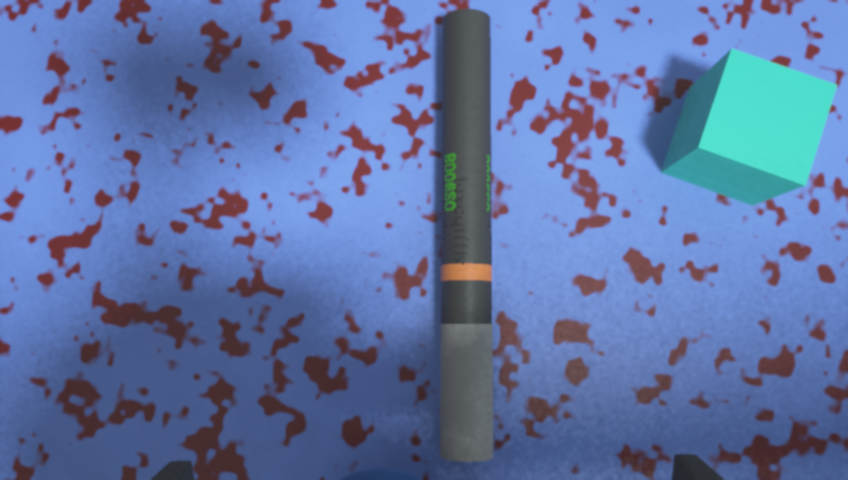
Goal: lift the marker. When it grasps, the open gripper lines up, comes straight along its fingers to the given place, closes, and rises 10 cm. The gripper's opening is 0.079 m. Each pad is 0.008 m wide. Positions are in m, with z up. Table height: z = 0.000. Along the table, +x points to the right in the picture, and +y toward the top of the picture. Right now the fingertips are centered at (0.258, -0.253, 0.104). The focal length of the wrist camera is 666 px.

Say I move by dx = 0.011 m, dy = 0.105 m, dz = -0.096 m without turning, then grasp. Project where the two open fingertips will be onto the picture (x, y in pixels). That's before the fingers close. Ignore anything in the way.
(344, 78) and (586, 73)

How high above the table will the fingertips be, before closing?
0.008 m

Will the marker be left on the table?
No.

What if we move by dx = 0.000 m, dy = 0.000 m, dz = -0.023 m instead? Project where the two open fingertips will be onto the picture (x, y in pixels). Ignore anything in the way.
(235, 450) and (630, 444)
